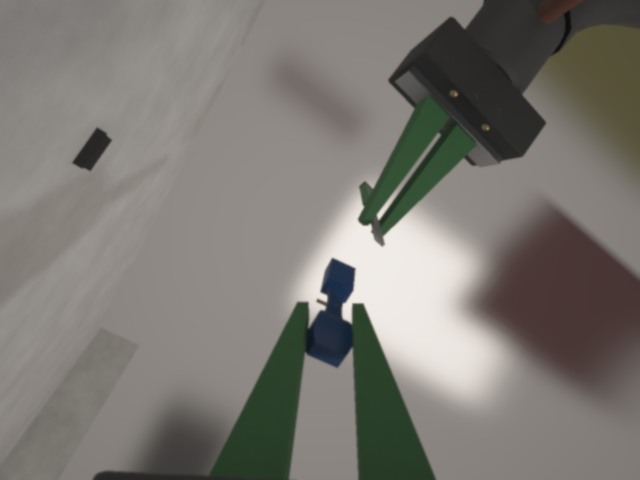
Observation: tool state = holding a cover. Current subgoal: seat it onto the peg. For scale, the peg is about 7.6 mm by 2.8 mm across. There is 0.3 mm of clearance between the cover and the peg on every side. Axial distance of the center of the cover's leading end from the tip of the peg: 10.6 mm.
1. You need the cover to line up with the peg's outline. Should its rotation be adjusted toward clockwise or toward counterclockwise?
It should be adjusted toward clockwise.
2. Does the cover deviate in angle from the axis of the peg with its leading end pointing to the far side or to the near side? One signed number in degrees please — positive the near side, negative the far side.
4
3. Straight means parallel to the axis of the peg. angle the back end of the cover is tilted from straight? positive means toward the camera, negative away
-4°
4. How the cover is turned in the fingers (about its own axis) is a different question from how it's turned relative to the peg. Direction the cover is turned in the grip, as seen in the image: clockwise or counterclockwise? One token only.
clockwise
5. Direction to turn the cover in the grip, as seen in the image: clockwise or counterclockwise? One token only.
counterclockwise
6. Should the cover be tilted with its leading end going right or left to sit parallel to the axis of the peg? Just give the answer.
left
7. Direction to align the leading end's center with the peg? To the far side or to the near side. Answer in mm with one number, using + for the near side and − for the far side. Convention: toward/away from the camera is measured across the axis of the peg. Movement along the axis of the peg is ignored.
10.5
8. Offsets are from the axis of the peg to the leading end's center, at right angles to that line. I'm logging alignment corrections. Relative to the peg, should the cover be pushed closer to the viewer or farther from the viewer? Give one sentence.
It should be pushed closer to the viewer.
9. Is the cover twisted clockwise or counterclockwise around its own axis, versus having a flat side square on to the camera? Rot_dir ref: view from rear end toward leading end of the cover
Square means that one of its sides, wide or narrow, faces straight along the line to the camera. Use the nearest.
clockwise
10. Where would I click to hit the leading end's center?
(340, 269)
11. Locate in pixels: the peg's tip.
(379, 242)
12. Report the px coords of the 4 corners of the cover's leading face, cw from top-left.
(332, 256), (356, 267), (347, 281), (324, 270)
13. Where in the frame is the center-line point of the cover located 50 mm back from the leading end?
(331, 323)
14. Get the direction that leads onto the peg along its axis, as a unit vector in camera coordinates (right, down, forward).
[0.05, -0.40, 0.92]
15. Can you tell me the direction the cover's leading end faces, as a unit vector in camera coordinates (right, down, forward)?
[0.13, -0.47, 0.87]
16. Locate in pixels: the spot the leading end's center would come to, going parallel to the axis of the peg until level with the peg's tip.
(340, 261)
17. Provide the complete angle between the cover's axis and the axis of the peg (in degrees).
7 degrees
